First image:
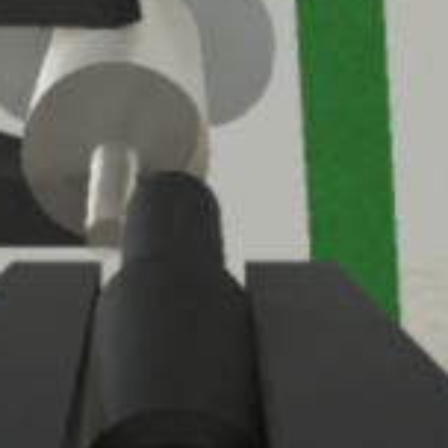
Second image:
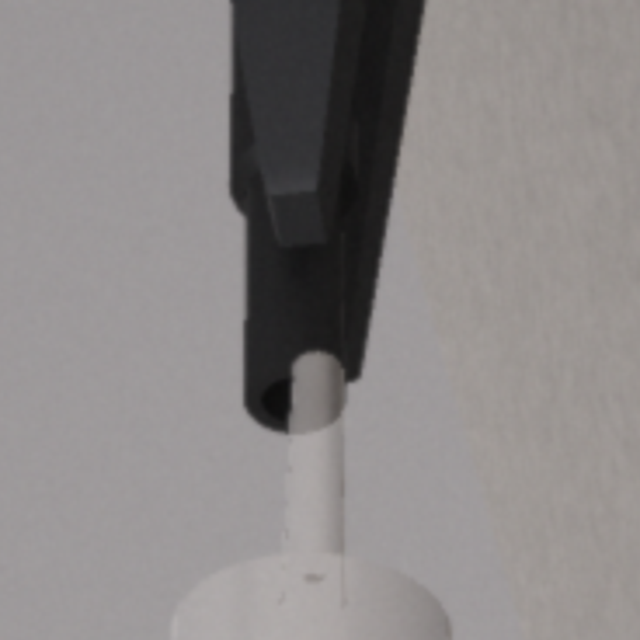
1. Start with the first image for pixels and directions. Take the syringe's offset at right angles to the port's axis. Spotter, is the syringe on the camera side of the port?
No

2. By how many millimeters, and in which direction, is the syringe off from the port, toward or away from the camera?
3.1 mm away from the camera

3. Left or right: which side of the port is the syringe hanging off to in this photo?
left

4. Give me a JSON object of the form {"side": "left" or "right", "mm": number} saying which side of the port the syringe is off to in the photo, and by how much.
{"side": "left", "mm": 5.6}
